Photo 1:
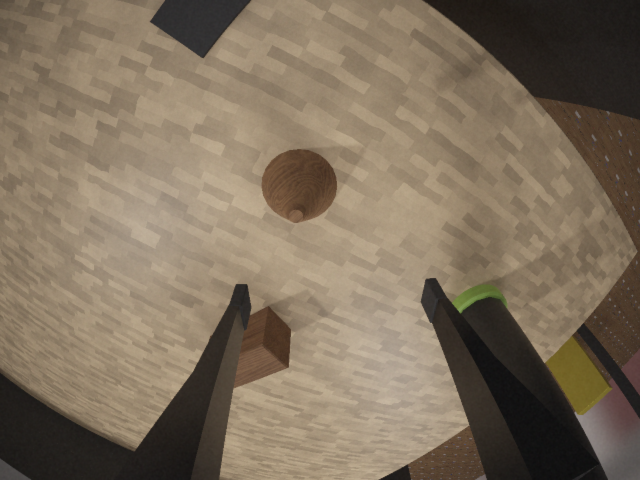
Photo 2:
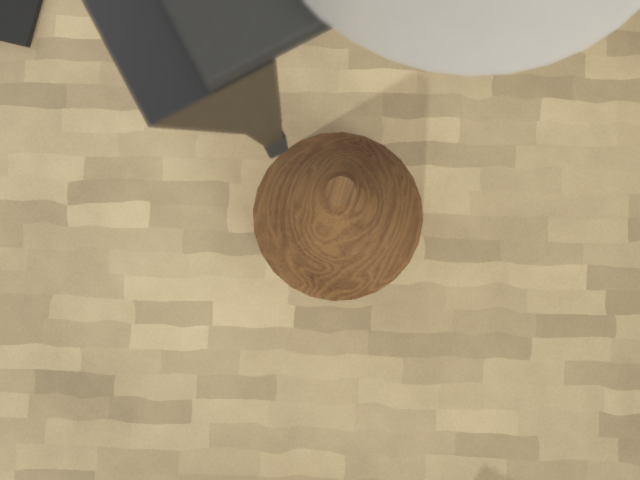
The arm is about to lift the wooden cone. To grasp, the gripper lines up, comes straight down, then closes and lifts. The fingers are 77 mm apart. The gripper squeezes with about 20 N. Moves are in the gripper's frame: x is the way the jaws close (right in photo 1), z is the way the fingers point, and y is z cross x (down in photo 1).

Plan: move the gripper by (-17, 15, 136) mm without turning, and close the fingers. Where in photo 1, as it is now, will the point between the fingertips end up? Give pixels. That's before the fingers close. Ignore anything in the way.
(304, 209)

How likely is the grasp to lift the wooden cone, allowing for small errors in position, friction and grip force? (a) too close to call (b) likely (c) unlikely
b

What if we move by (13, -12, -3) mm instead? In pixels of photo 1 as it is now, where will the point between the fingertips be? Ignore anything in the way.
(370, 274)

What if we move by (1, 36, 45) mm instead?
(332, 295)
